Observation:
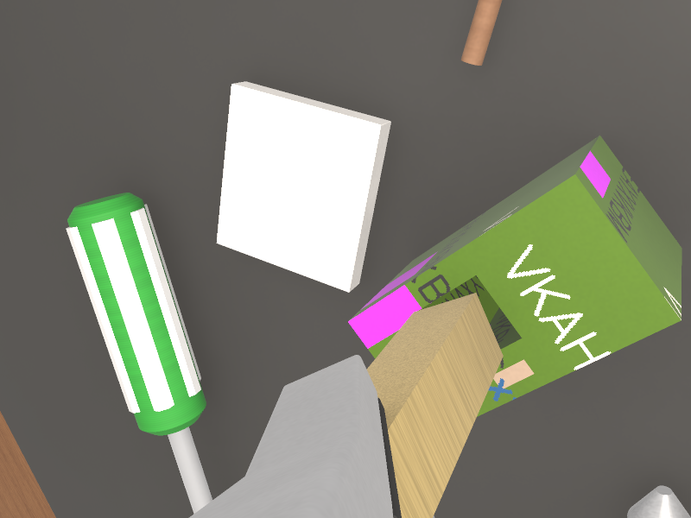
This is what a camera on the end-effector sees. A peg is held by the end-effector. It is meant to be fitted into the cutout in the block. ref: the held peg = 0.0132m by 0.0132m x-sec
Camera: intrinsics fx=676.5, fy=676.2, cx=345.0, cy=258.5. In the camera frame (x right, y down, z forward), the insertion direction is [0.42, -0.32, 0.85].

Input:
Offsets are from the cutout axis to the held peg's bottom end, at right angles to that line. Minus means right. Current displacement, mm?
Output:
1.1 mm
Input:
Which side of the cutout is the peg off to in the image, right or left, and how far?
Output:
Left, 1.1 mm
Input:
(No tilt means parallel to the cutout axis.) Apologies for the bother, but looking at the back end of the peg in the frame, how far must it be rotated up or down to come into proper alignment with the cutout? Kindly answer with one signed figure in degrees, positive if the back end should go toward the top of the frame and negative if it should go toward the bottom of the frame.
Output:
-2°
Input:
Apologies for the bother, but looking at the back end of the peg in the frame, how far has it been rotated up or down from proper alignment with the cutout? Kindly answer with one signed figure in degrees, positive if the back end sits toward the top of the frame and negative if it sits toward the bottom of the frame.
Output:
+2°
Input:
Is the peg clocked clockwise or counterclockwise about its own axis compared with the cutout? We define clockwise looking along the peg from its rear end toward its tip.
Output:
clockwise
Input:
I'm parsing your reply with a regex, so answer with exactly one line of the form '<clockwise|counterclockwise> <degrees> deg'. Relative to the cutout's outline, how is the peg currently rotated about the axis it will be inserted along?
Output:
clockwise 14 deg
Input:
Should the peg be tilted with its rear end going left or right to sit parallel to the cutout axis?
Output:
left
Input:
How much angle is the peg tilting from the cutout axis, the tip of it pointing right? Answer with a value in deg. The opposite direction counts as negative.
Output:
-2
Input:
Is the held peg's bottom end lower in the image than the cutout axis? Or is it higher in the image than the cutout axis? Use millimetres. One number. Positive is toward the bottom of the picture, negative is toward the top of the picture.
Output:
0.6
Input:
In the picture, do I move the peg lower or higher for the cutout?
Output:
Move it higher in the picture.
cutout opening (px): (468, 324)
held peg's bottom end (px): (457, 333)
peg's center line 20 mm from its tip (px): (428, 381)
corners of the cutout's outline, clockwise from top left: (417, 310), (476, 275), (522, 338), (461, 370)
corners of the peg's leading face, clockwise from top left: (413, 312), (476, 292), (503, 355), (440, 372)
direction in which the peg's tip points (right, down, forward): [0.39, -0.30, 0.87]
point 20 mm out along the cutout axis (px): (436, 371)
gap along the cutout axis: 3.6 mm
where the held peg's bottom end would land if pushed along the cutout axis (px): (462, 325)
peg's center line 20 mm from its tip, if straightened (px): (423, 383)
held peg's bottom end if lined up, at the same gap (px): (463, 331)
